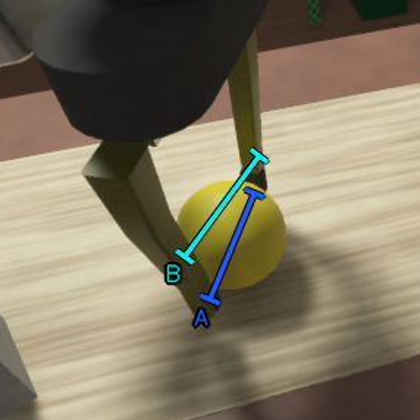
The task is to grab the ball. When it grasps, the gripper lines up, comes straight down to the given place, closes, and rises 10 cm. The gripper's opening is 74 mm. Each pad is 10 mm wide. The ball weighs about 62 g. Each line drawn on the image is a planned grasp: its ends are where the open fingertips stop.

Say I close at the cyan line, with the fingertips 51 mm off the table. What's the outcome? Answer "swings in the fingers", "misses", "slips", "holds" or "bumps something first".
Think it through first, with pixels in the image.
Open fingertips: [184, 256] and [259, 155]
Way in: clear.
The fingers overlap it by 7 mm from their tips.
They meet a corner or a slope.
That's too steep for friction to hold.
Answer: slips
